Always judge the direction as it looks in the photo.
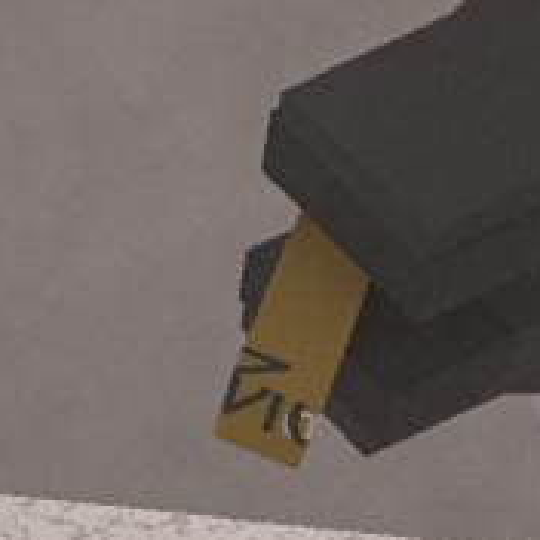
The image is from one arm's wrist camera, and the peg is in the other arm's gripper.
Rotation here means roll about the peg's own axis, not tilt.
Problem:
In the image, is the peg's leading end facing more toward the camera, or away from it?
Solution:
Toward
